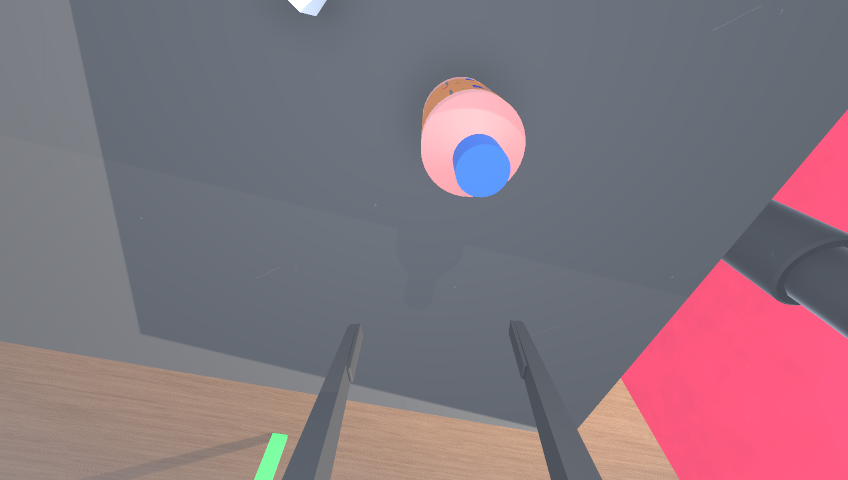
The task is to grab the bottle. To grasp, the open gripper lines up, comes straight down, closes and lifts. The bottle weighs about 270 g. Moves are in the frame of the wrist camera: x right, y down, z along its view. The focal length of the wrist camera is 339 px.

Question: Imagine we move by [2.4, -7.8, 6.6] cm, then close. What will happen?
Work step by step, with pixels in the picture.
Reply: Open fingertips: [426, 160] and [523, 156]
Their height above the table: 12.6 cm
Way in: clear.
The fingers overlap it by 2.1 cm from their tips.
Width at the pads: 2.7 cm
Once gripped, the pads press on it head-on.
Weight: about 270 g
Center of mass: [466, 132], 0.1 cm horizontally from the middle of where it's gripped
The pads can hold that.
Answer: It's held firmly, and lifts cleanly.
